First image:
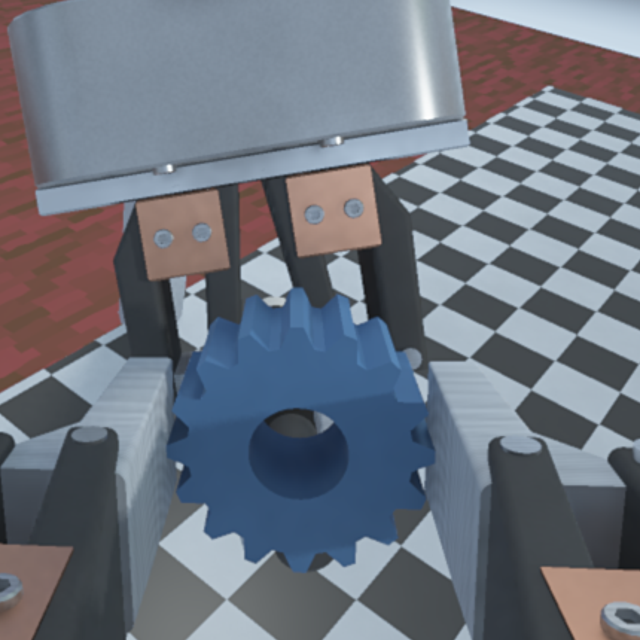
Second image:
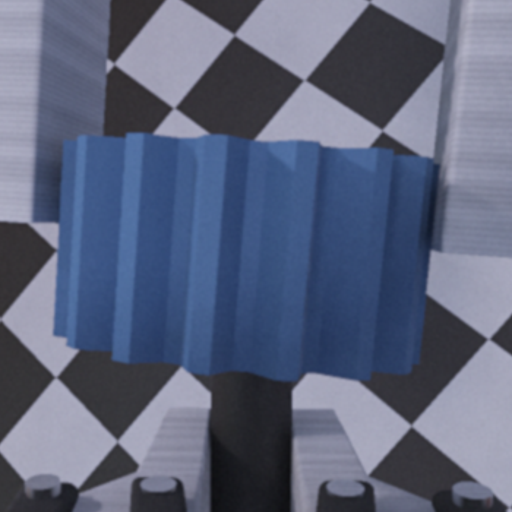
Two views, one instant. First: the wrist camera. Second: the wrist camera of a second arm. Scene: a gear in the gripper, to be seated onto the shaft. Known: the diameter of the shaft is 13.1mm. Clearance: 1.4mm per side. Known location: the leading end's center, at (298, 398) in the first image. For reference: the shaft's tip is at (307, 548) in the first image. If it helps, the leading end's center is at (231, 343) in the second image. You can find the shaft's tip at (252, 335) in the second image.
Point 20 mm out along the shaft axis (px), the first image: (316, 615)
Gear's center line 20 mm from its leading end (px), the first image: (298, 448)
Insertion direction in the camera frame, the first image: [0.05, -0.23, 0.97]
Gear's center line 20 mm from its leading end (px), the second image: (245, 173)
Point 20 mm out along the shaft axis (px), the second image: (253, 209)
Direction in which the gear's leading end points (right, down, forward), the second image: [-0.07, 0.99, 0.11]
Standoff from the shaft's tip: 3.4 mm
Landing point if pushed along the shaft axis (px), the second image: (231, 371)
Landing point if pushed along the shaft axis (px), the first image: (296, 391)
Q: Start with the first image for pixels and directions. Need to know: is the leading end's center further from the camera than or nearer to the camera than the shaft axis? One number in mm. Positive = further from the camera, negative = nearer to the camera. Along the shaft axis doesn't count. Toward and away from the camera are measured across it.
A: -33.3
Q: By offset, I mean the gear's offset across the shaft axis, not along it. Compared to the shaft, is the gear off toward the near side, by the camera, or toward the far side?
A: Toward the near side, 33.3 mm.
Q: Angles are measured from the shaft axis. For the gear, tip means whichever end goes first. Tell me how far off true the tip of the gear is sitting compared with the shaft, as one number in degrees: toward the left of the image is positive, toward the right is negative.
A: -4.0°
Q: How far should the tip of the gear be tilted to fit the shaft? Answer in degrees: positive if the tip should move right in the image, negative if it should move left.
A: -4.0°
